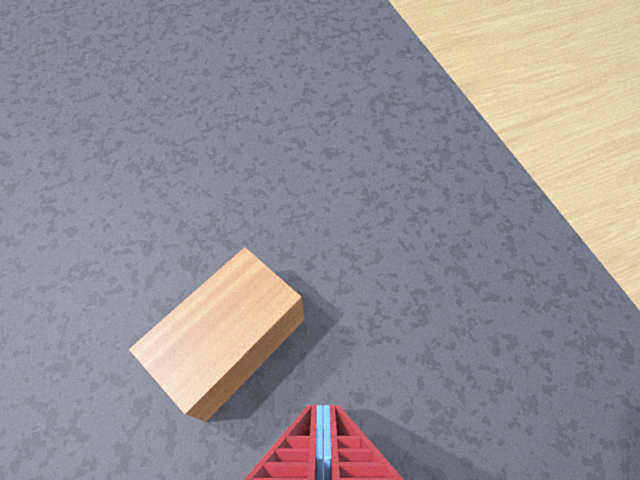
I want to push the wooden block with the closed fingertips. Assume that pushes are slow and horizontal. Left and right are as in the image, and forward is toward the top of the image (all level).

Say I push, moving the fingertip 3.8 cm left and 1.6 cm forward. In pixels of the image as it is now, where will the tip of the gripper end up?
(206, 377)

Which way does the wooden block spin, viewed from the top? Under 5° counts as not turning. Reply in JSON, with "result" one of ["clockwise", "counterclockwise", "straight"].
{"result": "clockwise"}

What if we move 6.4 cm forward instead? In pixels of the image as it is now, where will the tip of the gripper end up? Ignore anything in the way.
(322, 247)

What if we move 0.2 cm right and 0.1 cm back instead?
(329, 434)
